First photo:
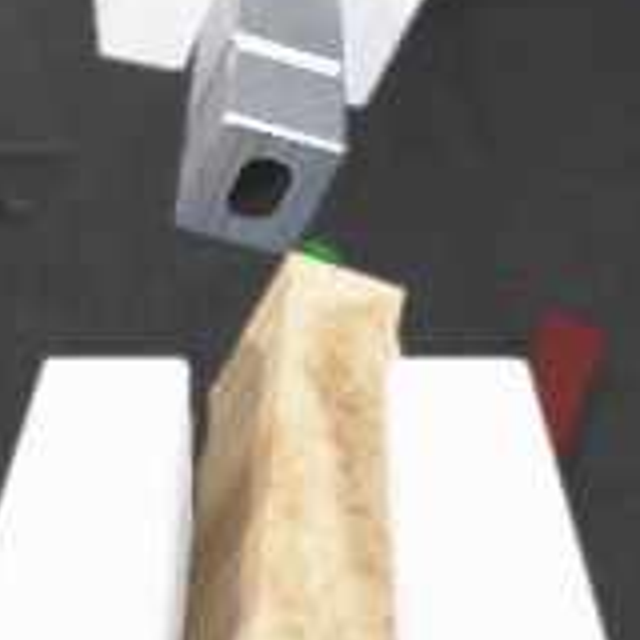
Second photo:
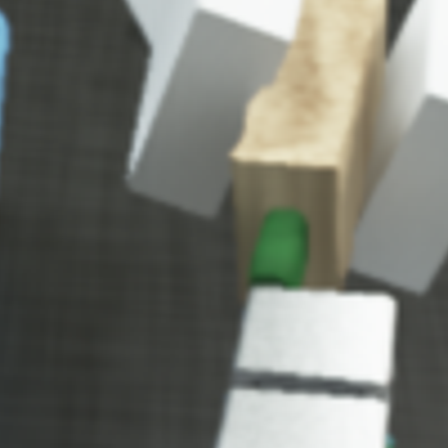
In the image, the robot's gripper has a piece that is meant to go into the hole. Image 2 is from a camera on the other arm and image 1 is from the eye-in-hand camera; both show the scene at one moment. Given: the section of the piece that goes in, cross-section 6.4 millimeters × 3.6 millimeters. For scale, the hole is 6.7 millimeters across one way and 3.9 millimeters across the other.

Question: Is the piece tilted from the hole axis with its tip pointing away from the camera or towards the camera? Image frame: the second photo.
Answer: Away
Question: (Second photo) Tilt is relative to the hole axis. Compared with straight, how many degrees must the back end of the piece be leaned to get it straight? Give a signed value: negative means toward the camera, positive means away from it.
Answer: +3°
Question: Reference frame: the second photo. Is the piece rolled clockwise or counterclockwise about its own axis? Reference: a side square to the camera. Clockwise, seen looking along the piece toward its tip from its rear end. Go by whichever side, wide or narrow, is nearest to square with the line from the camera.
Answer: Clockwise
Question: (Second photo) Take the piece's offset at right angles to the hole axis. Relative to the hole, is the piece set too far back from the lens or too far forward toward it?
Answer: Too far back from the lens, 0.9 mm.
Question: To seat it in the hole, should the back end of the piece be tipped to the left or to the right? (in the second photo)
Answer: left
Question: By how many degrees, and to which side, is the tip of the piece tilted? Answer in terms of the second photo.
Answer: 4° to the left
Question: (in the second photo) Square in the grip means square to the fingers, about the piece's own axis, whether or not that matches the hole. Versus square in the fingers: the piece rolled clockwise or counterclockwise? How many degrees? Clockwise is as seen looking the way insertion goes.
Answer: Clockwise, 22°
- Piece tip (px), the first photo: (309, 268)
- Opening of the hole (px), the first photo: (258, 190)
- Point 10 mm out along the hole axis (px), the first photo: (253, 290)
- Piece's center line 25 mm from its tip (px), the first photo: (285, 575)
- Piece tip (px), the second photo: (269, 301)
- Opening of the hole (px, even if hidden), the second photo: (320, 359)
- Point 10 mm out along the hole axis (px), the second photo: (332, 270)
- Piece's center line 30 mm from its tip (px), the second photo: (331, 81)
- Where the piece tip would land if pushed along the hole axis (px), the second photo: (258, 357)
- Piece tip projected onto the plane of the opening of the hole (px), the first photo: (310, 207)
